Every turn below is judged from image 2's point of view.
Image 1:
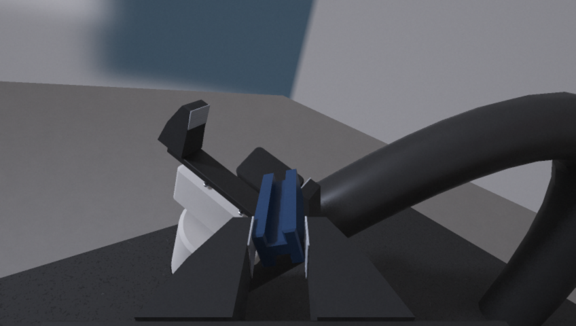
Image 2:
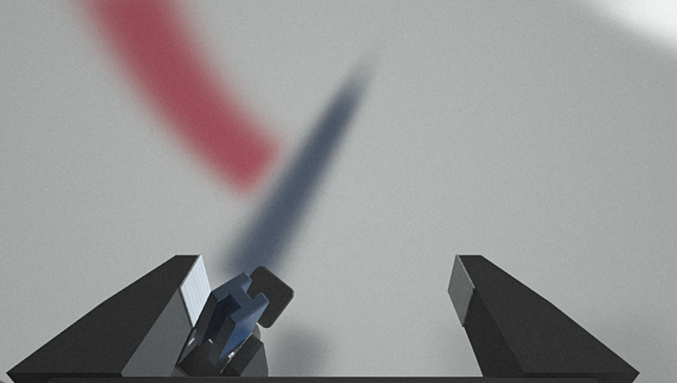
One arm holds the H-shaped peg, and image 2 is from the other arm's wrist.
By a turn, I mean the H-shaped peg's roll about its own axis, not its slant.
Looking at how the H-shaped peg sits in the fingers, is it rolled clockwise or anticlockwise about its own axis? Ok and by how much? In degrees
clockwise, 13 degrees
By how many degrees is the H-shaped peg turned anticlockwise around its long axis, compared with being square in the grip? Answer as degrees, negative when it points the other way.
-13
